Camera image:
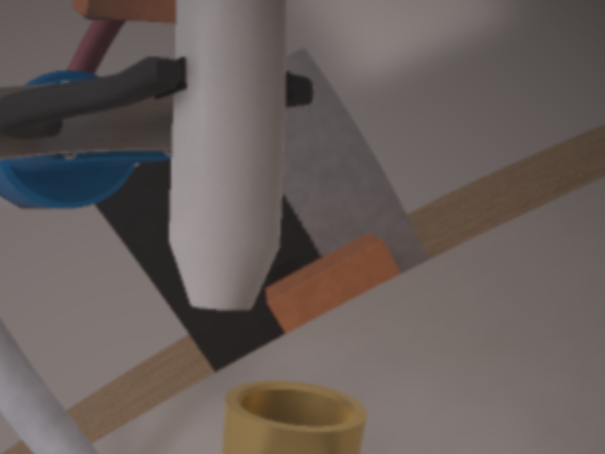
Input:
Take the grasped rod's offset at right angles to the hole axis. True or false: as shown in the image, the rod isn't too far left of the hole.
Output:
False
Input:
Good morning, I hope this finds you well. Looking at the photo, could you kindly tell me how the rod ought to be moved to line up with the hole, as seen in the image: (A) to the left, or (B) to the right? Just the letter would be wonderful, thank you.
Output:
B
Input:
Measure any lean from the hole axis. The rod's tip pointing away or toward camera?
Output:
toward
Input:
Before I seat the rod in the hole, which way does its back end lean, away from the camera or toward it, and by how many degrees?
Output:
Away from the camera, by 3.9 degrees.
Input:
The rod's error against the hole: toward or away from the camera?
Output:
Away
